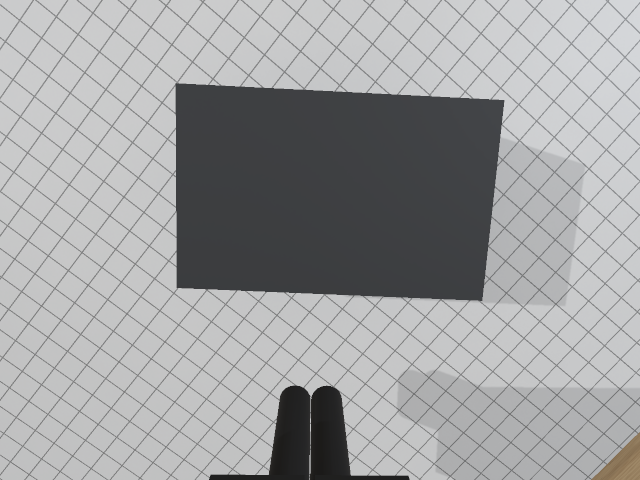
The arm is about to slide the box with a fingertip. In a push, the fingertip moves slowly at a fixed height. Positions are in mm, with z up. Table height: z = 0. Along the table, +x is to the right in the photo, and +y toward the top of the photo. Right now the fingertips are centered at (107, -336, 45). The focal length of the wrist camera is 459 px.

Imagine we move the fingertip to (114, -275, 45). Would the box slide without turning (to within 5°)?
Yes

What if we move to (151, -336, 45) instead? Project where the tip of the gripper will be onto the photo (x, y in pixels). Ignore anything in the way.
(454, 414)

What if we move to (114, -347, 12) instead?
(328, 393)

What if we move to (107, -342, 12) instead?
(311, 381)

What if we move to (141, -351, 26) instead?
(408, 424)
